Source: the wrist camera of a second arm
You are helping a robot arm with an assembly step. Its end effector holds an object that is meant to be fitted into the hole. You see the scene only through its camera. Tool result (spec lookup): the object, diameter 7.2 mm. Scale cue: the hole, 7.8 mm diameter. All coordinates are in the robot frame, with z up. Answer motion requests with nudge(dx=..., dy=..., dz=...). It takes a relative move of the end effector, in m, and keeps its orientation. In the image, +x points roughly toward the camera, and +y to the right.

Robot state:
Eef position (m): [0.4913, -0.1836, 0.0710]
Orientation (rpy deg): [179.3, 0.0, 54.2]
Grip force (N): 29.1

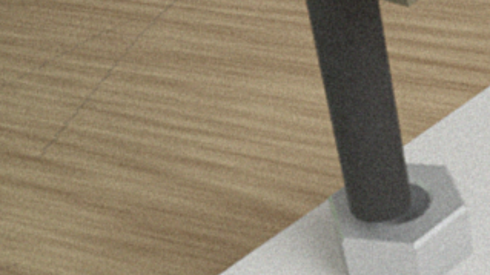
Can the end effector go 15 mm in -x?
nudge(dx=-0.0150, dy=0.0000, dz=0.0000)
